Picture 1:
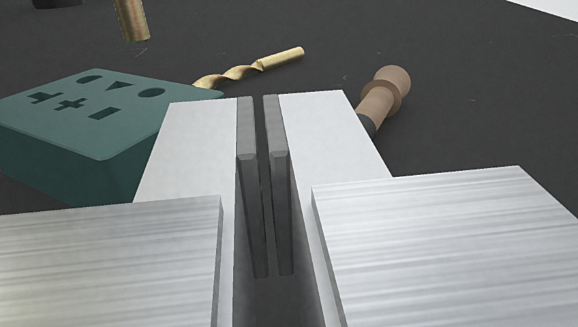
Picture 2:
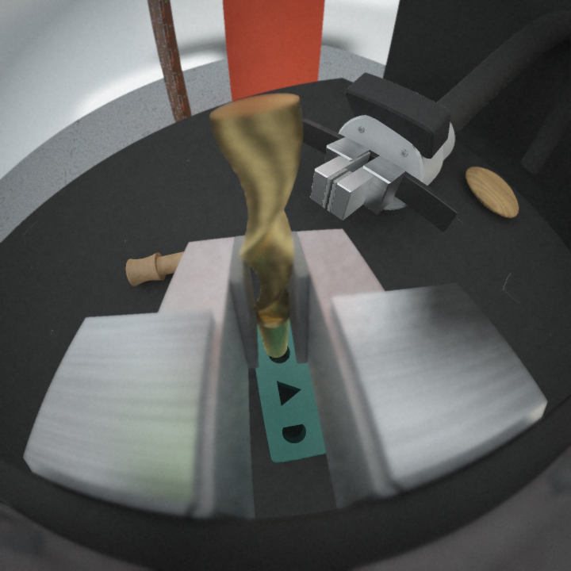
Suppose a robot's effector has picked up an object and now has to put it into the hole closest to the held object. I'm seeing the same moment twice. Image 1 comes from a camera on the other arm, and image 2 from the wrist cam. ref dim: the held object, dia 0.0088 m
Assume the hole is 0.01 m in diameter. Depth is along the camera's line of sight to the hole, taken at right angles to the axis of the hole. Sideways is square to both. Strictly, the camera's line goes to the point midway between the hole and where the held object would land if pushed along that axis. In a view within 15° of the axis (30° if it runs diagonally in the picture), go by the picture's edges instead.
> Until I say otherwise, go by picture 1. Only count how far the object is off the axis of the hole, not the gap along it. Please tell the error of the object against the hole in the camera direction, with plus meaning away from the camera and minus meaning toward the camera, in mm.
+2 mm

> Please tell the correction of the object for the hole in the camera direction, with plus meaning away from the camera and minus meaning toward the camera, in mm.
-2 mm

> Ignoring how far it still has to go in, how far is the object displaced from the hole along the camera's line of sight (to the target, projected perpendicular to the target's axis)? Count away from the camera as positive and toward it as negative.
+2 mm
